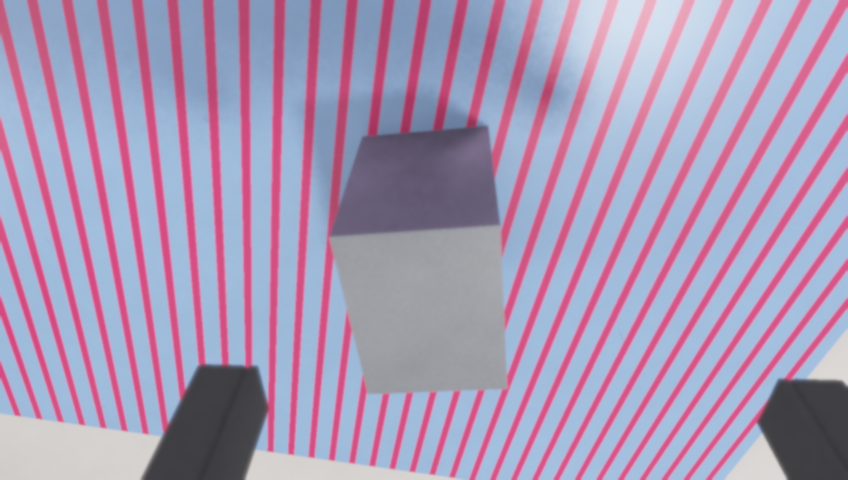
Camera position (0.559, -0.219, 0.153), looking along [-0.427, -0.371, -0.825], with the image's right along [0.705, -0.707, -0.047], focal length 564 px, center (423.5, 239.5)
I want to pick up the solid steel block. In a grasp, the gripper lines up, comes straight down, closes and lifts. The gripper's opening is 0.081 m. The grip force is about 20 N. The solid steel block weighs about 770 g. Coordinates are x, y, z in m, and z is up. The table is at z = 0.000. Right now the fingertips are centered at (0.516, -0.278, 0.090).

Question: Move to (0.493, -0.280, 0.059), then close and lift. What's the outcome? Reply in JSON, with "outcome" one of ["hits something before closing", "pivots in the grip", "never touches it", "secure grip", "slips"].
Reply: {"outcome": "never touches it"}

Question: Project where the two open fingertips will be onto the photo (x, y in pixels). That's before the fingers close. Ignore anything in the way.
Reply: (255, 329) and (611, 337)

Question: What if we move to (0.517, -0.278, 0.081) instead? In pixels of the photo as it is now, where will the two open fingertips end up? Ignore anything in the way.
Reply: (282, 344) and (748, 355)

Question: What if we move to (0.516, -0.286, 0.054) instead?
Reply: (341, 281) and (710, 287)
